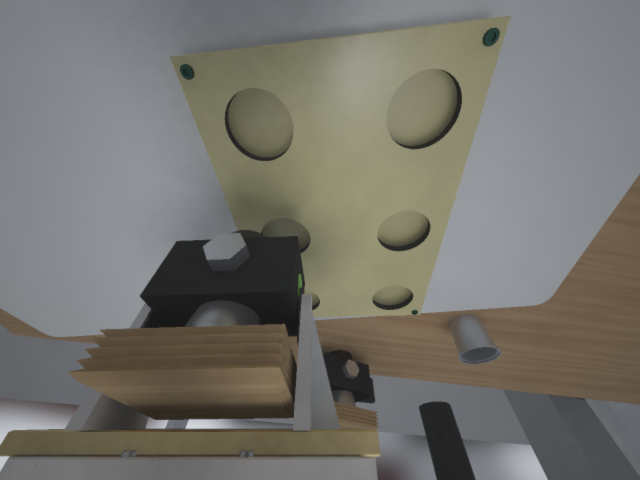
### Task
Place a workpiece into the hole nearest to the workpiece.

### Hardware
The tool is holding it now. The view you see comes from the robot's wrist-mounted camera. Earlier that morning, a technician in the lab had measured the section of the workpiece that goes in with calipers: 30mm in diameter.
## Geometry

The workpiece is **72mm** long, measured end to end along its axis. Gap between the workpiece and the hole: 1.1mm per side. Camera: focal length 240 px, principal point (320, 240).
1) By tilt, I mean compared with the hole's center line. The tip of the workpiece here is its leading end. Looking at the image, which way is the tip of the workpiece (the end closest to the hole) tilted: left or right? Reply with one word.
left

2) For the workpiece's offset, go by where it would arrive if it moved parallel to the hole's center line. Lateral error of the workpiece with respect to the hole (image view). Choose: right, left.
Left

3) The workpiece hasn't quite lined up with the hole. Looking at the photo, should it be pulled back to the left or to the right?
It should be pulled back to the right.

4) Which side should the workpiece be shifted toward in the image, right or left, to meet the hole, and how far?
Right, 18.0 mm

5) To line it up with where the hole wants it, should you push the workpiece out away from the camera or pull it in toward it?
Push out
